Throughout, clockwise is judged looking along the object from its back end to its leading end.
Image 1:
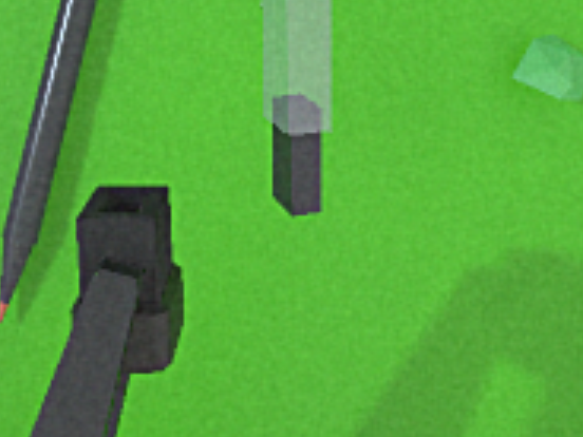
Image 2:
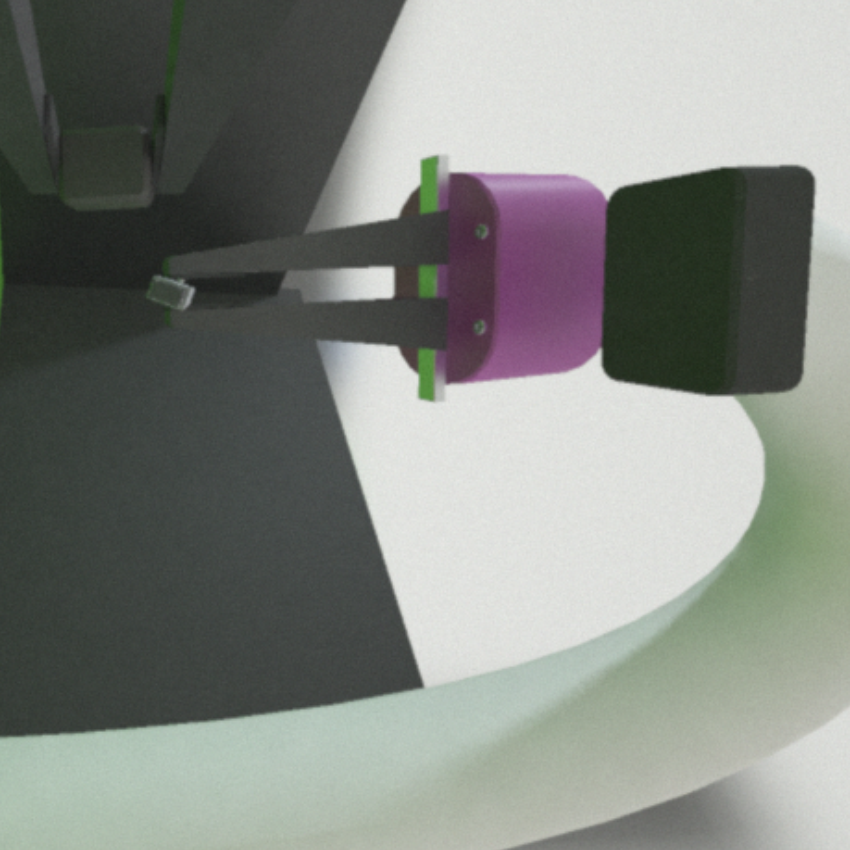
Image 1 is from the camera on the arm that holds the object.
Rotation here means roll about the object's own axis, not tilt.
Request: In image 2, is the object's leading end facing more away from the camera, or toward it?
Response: toward
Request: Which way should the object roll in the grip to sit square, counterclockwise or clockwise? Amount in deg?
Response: 22 degrees clockwise
